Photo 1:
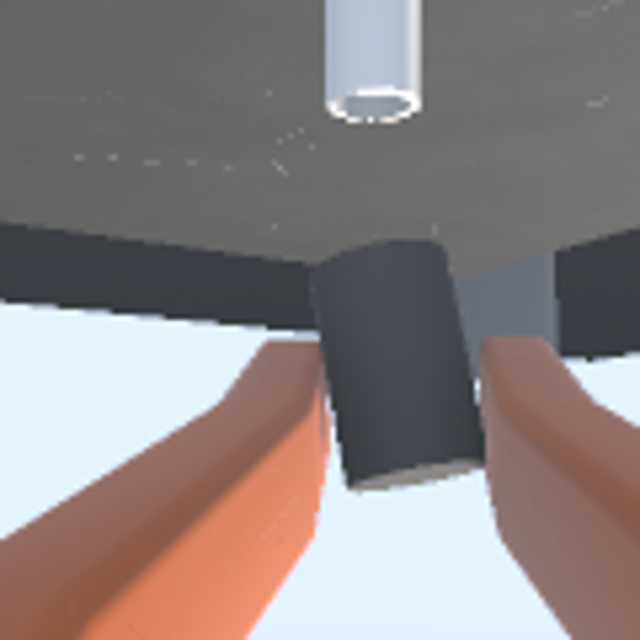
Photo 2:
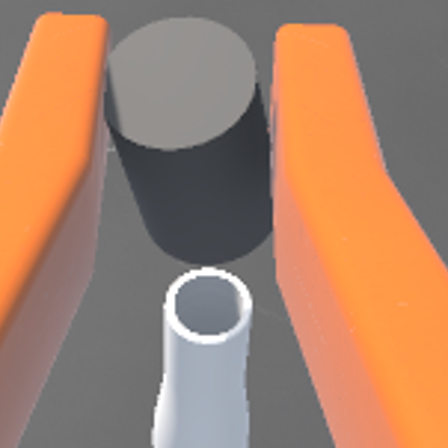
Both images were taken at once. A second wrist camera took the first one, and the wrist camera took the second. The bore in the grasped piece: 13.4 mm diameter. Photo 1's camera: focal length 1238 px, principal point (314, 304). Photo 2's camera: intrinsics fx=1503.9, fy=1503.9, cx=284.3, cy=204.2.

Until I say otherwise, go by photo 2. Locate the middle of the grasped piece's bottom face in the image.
(212, 204)

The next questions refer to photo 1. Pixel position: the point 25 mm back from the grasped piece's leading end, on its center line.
(414, 458)

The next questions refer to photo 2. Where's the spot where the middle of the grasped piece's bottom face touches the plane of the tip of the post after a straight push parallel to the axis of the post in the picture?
(207, 284)

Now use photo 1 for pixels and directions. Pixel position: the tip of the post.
(372, 106)

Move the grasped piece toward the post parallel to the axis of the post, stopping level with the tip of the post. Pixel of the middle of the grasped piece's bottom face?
(375, 115)

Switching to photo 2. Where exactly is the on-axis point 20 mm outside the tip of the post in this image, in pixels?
(213, 224)

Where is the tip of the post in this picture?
(208, 304)

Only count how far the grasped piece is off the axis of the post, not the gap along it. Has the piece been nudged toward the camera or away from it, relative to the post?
Away from it

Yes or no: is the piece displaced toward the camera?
No

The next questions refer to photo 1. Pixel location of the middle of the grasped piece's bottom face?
(377, 263)

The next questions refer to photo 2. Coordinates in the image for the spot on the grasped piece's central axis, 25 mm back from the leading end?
(180, 92)

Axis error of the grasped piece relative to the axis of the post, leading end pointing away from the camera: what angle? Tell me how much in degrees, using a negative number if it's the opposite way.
4

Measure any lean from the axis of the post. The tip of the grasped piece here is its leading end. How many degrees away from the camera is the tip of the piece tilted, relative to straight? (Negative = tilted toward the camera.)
4°

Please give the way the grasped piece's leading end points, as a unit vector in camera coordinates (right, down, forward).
[0.10, 0.50, 0.86]

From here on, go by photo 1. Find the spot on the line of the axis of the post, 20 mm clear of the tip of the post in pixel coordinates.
(374, 260)
